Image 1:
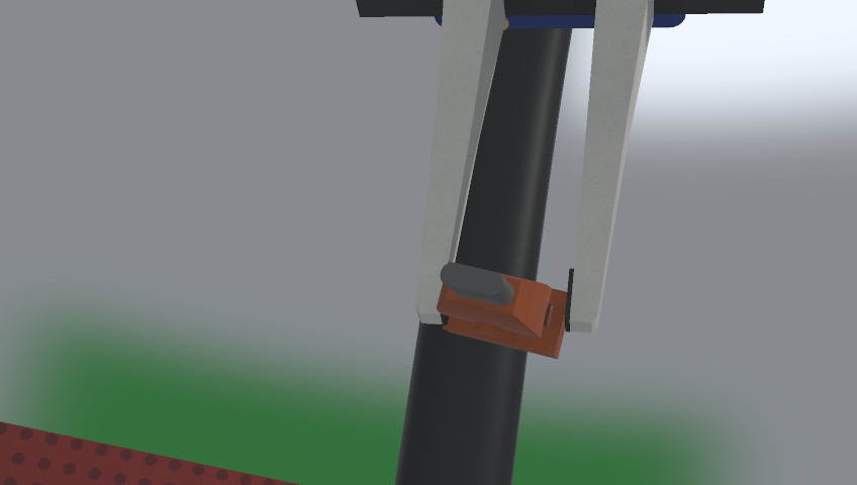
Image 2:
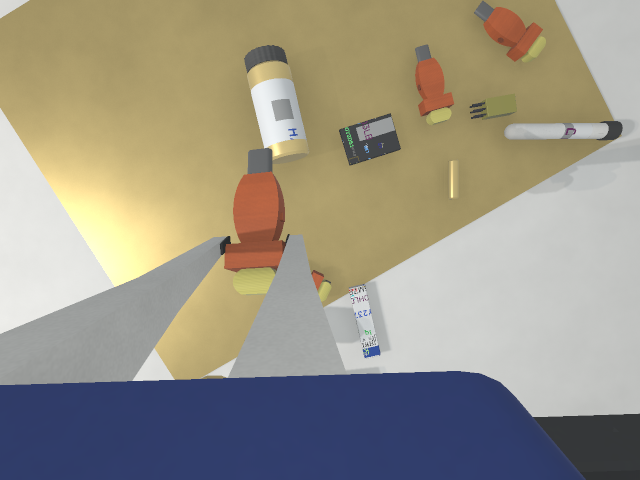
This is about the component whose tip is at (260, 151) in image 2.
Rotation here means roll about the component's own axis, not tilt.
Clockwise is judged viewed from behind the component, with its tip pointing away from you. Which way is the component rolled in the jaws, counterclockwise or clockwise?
Counterclockwise
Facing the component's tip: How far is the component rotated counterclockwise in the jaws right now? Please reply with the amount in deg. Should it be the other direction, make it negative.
-10
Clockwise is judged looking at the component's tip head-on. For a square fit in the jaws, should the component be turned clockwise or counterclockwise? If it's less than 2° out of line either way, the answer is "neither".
Counterclockwise
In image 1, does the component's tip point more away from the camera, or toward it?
Toward
